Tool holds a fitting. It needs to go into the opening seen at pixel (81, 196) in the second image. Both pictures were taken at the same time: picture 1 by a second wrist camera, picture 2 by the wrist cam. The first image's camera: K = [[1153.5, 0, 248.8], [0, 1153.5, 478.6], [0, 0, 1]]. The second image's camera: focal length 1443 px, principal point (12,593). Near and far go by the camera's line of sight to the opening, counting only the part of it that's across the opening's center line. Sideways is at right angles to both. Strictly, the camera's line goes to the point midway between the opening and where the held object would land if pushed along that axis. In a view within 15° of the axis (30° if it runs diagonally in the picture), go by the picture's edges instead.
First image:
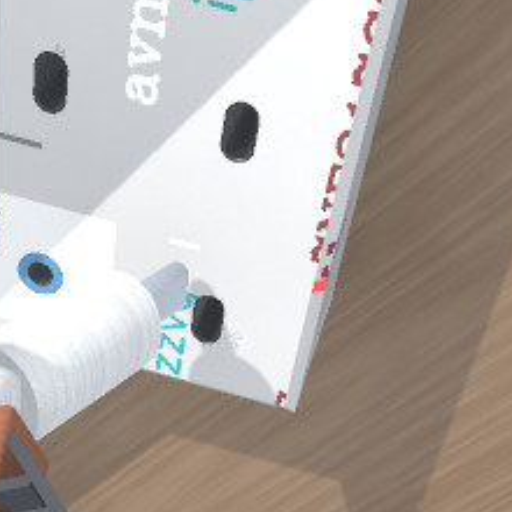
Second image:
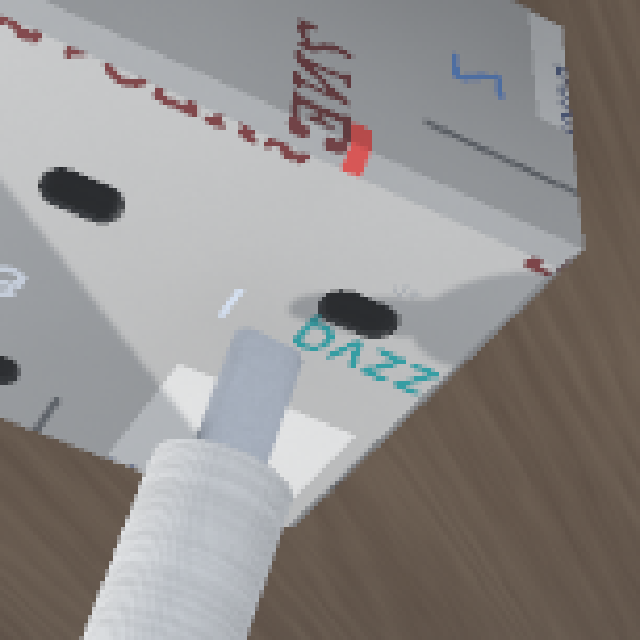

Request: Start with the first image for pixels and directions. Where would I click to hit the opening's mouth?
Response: (239,132)
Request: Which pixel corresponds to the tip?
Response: (177,285)
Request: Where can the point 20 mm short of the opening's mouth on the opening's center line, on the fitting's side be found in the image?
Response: (203,197)
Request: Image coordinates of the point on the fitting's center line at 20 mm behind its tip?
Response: (104,331)
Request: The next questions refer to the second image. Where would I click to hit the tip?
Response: (268,346)
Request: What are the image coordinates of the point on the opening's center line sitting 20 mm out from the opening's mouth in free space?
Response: (55,343)
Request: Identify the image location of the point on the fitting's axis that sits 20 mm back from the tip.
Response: (209,512)
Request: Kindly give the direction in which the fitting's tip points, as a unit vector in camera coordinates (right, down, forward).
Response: [0.35, -0.88, 0.33]
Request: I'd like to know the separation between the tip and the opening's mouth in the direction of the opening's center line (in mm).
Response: 4
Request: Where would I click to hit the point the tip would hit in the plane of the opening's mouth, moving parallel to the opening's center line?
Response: (270,315)
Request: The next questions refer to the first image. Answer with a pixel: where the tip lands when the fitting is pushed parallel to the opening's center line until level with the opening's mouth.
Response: (185,270)
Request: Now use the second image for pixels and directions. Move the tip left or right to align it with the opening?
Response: left
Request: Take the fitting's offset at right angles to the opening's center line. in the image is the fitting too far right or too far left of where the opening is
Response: too far right
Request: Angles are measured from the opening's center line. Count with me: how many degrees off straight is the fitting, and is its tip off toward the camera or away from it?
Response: 12 degrees, toward the camera.
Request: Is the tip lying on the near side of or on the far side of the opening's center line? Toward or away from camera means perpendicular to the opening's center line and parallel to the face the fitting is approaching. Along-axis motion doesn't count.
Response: far side
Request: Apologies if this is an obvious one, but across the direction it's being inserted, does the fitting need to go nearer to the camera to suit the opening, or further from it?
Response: nearer
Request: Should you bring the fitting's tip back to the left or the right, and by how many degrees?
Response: The left, 12°
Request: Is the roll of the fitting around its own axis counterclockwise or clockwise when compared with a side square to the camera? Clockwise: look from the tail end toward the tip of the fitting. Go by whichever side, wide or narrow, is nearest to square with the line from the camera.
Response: clockwise
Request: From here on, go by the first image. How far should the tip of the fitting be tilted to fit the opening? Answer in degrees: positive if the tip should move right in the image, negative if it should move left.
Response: -17°
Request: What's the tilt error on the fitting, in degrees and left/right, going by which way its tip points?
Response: 17° right
